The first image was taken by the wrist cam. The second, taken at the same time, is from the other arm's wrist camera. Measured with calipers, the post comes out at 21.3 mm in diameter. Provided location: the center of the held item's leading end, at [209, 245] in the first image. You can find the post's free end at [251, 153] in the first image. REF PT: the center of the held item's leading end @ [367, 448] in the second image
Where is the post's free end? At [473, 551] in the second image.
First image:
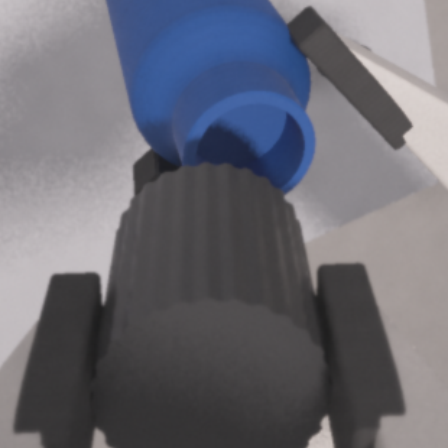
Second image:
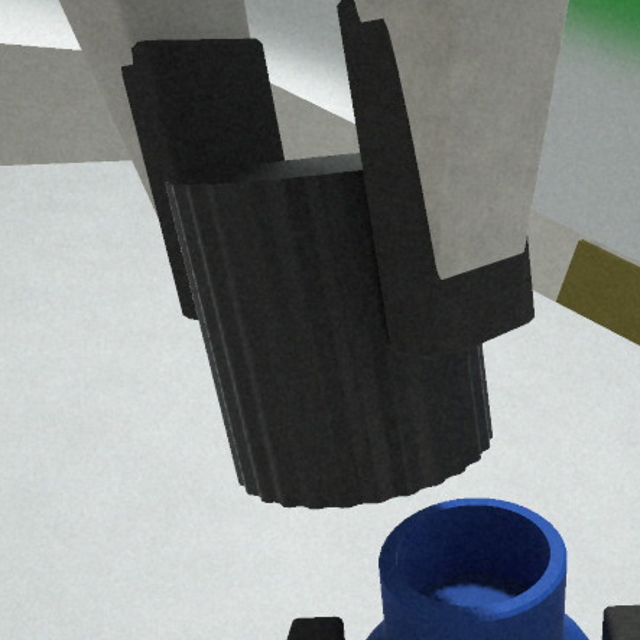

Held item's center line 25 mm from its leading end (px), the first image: [212, 371]
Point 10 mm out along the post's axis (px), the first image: [267, 188]
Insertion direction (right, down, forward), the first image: [-0.24, -0.42, 0.88]
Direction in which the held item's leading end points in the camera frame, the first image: [-0.07, -0.38, 0.92]
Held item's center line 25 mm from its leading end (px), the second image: [325, 208]
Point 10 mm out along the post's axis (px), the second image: [472, 479]
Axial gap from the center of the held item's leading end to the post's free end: 13.2 mm
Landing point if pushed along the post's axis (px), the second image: [377, 545]
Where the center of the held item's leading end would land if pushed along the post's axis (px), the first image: [193, 193]
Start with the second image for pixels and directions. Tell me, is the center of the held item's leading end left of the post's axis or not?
Yes
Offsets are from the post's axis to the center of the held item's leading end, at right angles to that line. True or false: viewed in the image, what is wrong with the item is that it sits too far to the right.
False
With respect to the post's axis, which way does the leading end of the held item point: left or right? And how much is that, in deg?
Right, 5 degrees
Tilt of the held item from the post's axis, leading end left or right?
Right
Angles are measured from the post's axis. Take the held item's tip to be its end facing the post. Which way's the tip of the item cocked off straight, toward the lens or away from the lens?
Toward
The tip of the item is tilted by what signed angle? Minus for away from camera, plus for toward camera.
+9°
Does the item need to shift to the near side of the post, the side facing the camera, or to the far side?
near
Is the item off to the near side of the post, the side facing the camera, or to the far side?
far
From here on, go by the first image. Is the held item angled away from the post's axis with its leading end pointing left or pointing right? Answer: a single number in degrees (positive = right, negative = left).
9
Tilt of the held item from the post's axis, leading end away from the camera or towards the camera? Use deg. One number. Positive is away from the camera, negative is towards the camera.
6
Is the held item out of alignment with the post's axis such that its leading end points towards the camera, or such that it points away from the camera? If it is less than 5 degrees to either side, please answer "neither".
Away
